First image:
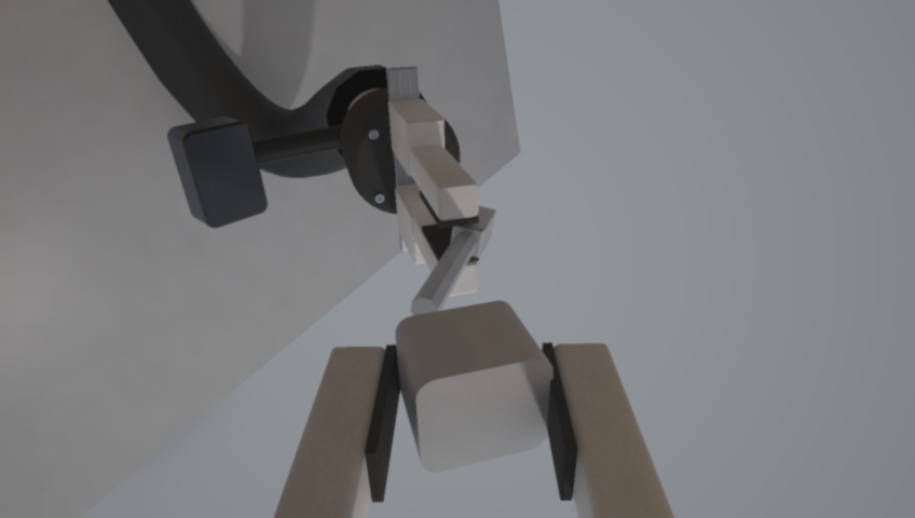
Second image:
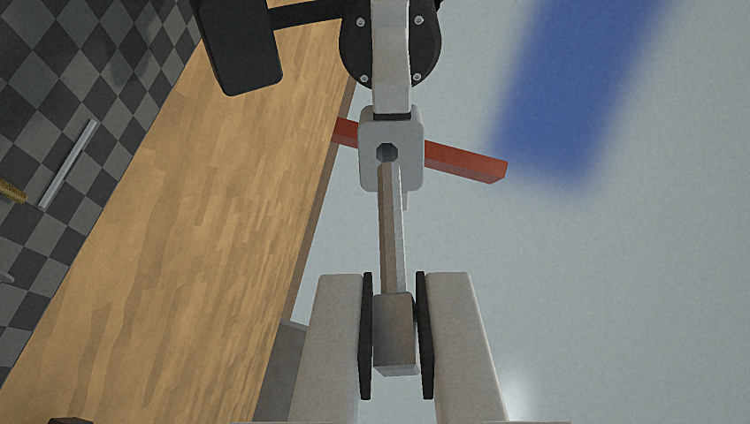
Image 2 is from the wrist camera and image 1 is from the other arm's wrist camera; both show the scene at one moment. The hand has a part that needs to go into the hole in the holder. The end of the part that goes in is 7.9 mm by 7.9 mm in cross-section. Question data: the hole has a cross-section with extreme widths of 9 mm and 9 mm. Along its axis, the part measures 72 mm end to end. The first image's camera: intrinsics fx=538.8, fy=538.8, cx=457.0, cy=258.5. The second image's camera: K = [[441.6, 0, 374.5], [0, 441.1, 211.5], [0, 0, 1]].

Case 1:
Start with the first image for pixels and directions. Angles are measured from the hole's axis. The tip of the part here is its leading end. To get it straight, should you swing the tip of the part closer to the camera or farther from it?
farther
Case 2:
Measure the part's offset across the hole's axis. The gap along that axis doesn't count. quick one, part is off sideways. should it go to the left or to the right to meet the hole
to the right
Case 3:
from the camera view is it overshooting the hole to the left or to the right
to the left
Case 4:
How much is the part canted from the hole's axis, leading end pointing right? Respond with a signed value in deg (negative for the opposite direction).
-29
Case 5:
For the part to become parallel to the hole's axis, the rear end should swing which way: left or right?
Left
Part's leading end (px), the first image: (424, 310)
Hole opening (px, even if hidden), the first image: (447, 346)
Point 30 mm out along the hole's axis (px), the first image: (421, 289)
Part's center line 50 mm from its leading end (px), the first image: (466, 240)
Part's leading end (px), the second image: (388, 168)
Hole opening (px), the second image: (386, 153)
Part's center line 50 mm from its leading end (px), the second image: (394, 300)
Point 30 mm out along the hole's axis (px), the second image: (386, 185)
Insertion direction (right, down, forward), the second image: [0.02, -0.48, 0.87]
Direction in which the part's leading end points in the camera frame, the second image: [-0.02, -0.87, 0.50]
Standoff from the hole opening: 19.5 mm
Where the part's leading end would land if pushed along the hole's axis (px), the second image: (388, 149)
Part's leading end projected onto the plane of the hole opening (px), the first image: (440, 349)
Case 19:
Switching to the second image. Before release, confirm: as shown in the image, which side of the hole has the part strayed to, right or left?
Right
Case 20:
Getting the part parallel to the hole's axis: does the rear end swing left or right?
Left
